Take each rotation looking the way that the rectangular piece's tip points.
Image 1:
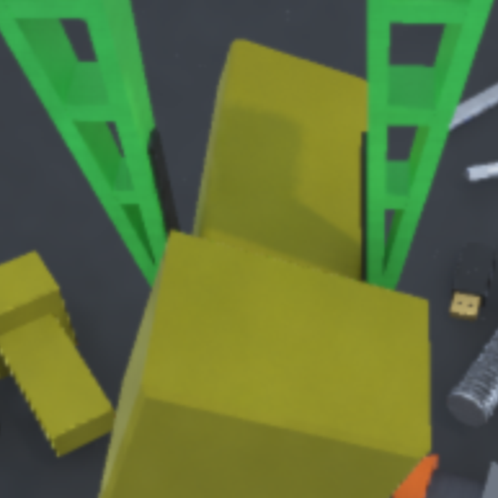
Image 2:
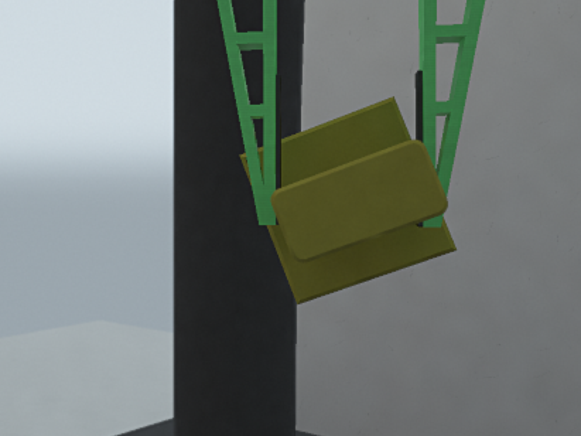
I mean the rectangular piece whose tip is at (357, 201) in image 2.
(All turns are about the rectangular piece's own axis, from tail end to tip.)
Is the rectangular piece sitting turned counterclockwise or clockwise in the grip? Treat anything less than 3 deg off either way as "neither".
Clockwise
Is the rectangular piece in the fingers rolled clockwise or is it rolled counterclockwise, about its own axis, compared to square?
Clockwise
